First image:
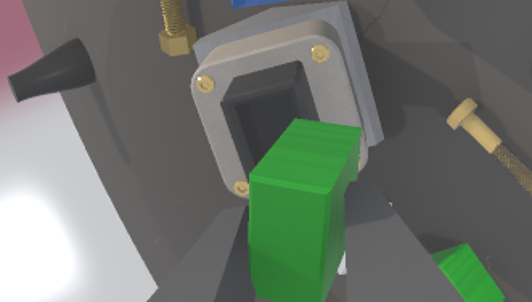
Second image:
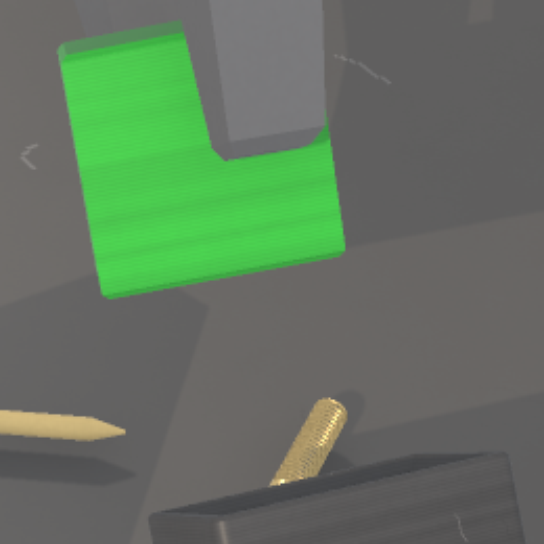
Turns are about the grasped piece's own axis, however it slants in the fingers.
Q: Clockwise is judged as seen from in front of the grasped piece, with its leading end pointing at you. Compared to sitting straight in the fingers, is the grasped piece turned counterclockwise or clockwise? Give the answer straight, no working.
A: counterclockwise
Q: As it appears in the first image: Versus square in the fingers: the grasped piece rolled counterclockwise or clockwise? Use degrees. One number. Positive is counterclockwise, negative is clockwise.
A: -19
